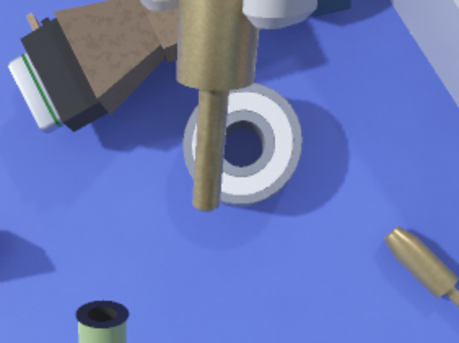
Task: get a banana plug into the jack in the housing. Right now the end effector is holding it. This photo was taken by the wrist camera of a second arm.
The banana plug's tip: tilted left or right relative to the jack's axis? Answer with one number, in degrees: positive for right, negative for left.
-1
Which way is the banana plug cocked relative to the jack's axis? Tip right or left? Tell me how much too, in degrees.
left, 1°
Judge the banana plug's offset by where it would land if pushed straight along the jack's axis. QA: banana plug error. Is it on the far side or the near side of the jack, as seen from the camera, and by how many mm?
Far side, 8.8 mm
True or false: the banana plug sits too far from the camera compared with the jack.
True
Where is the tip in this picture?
[205, 208]
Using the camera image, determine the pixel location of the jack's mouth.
[102, 314]
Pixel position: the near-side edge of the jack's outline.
[101, 322]
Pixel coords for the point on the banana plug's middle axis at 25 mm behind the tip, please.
[219, 20]
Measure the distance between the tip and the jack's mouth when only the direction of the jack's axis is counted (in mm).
12.9 mm
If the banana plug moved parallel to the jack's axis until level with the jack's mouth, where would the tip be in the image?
[201, 286]
